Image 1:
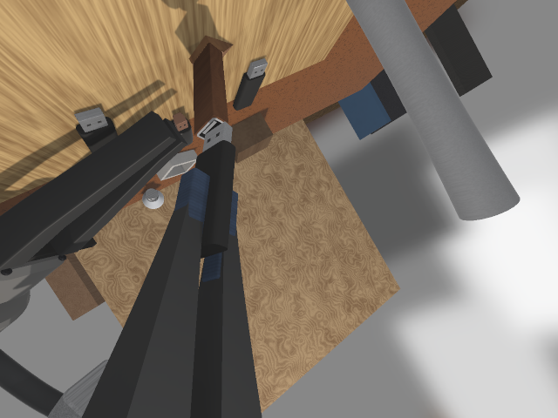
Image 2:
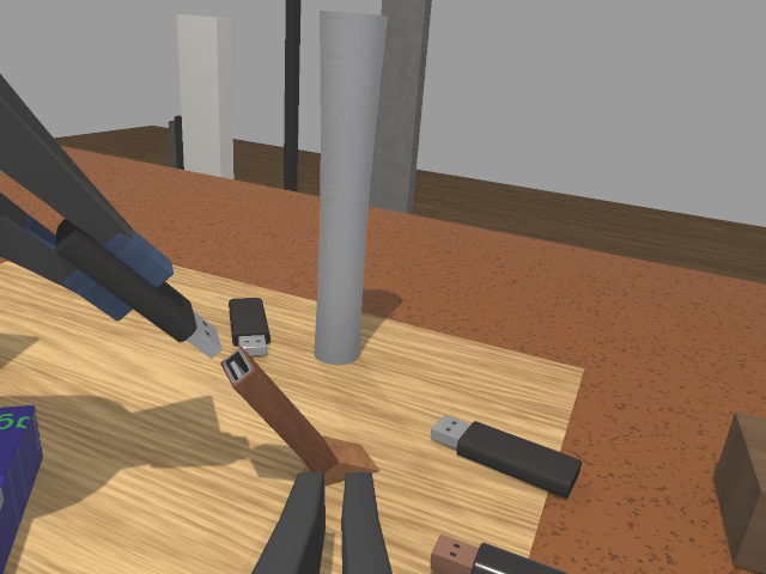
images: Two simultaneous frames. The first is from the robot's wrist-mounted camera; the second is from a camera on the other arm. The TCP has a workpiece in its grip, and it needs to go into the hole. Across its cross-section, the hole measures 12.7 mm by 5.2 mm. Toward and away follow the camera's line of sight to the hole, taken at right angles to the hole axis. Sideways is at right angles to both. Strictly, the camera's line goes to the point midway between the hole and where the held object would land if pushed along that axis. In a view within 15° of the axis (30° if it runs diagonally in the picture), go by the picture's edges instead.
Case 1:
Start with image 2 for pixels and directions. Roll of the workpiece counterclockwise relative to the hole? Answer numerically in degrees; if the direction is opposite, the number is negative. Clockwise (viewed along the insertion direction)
-8

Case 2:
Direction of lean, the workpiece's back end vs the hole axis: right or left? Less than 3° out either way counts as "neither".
Left

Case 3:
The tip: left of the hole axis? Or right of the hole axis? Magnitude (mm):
0.5 mm left

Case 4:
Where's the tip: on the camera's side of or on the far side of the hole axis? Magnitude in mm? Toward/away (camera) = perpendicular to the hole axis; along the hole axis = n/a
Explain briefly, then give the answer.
Image 2: tip at x=214, y=343, hole at x=236, y=365
Image 1: tip at x=218, y=130, hole at x=211, y=129
Let g be the gap along the axis, d the offset away from image 2's camera, and s the offset to the right in image 2
s ≈ -0.5 mm
In image 2 it looks 9.7 mm out along the axis: 0.85 g + 0.53 d = 9.7
In image 1 it looks 0.3 mm out along the axis: 0.73 g - 0.61 d + 0.33 s = 0.3
Solving: g = 6.8 mm, d = 7.4 mm
=> 7.4 mm to the far side
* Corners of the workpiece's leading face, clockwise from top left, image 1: x=205, y=134, x=224, y=120, x=232, y=127, x=213, y=140
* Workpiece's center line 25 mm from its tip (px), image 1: x=212, y=178
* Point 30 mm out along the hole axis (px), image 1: x=214, y=186
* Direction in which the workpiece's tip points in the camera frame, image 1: [-0.03, -0.87, 0.49]
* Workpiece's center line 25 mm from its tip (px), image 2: x=152, y=296
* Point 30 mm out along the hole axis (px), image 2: x=173, y=297
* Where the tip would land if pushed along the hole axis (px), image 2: x=227, y=357
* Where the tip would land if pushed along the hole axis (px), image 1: x=217, y=118
